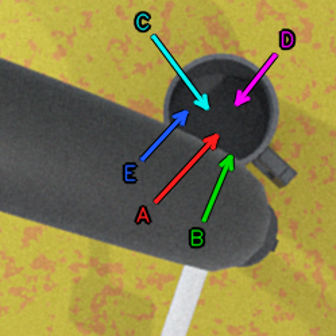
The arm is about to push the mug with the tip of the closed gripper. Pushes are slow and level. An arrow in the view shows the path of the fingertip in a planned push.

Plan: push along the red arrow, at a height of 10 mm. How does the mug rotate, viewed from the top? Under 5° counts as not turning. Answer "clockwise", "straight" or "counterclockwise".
straight
